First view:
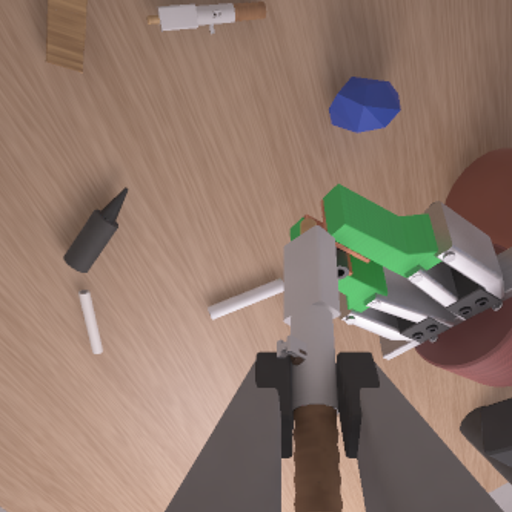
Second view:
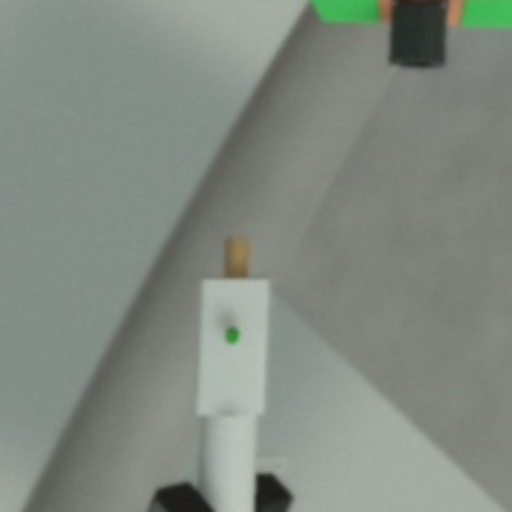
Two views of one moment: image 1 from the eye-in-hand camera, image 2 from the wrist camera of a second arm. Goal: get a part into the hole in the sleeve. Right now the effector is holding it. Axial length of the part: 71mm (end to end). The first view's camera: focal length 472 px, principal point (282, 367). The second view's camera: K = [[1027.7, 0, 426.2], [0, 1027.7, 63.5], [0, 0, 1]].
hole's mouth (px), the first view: (338, 273)
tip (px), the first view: (308, 223)
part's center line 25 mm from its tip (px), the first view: (311, 306)
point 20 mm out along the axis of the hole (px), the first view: (343, 318)
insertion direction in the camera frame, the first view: [-0.03, -0.88, 0.48]
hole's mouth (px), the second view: (416, 64)
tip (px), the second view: (237, 238)
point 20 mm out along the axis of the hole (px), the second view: (410, 215)
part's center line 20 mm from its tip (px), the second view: (231, 359)
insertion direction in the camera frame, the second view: [0.04, -0.99, 0.16]
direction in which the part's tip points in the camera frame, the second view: [0.02, -0.99, 0.14]
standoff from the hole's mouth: 24.5 mm
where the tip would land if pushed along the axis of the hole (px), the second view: (246, 95)
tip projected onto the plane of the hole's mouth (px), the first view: (303, 158)
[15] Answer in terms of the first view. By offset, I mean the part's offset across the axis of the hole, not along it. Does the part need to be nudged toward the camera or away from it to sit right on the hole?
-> Away from it
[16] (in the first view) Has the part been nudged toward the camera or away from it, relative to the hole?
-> Toward it
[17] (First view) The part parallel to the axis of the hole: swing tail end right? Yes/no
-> yes
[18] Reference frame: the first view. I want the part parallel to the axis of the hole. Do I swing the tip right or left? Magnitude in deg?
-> 2° left
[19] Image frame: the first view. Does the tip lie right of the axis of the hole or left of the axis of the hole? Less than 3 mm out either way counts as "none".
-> left
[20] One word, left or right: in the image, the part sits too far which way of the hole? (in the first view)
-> left
